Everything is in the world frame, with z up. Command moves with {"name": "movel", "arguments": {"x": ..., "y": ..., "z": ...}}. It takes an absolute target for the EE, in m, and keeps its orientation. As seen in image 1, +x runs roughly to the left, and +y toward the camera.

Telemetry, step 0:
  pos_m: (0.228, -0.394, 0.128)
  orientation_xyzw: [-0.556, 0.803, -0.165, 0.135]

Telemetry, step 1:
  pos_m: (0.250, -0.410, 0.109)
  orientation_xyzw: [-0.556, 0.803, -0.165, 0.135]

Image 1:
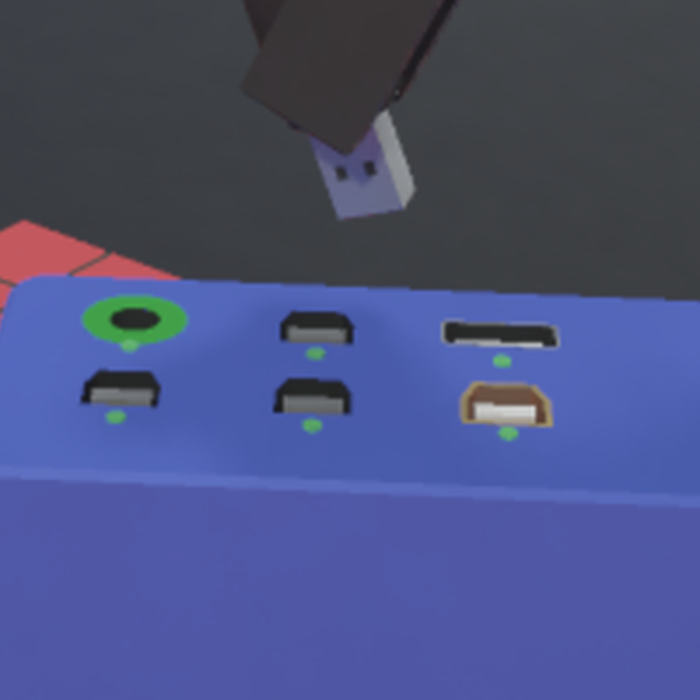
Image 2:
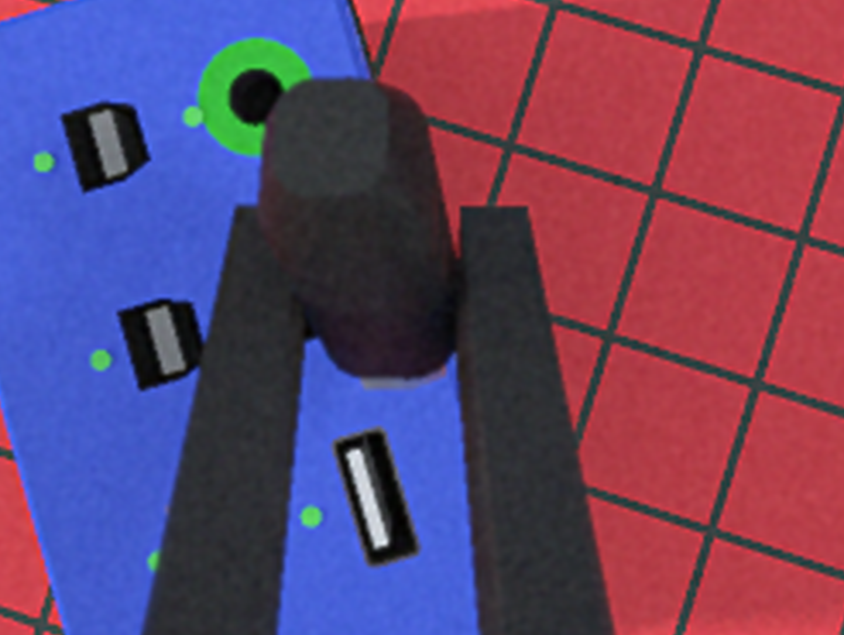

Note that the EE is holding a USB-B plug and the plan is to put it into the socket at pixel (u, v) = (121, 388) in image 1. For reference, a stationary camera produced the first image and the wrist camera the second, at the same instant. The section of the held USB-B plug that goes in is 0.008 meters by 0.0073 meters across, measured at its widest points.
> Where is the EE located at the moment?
(0.250, -0.410, 0.109)
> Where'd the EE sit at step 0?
(0.228, -0.394, 0.128)
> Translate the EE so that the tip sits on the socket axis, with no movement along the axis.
{"name": "movel", "arguments": {"x": 0.278, "y": -0.388, "z": 0.109}}
